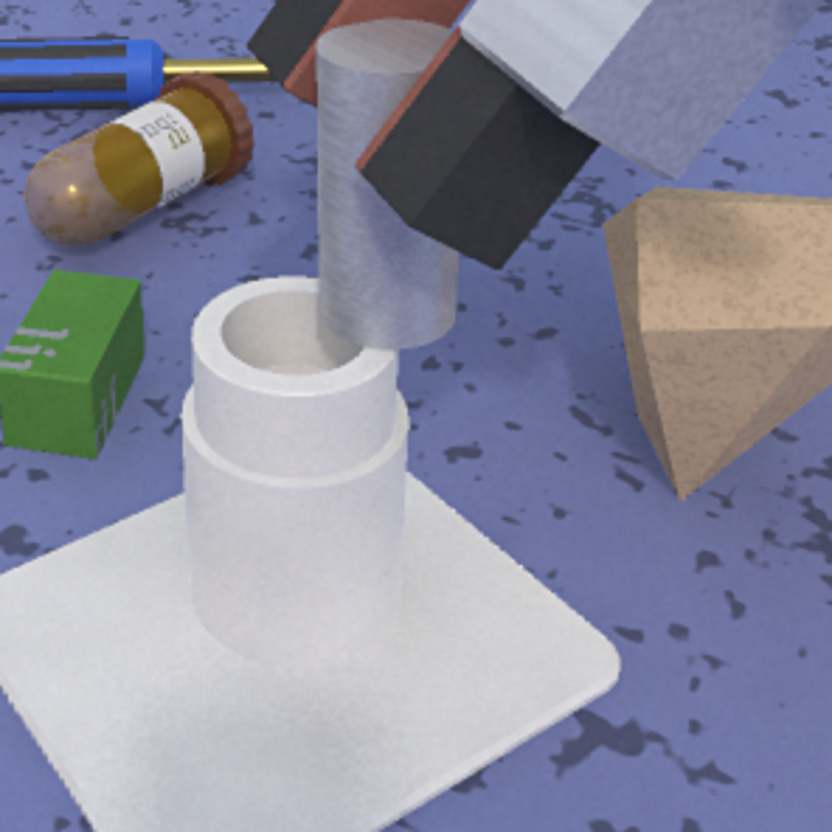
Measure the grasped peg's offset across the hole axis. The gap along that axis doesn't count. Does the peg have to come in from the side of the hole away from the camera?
Yes

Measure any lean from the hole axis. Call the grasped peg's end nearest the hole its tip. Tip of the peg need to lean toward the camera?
No

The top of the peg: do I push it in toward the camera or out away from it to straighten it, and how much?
In toward the camera, 2 degrees

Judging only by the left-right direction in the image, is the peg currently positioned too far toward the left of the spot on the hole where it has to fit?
No

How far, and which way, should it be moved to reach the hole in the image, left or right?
14 mm left
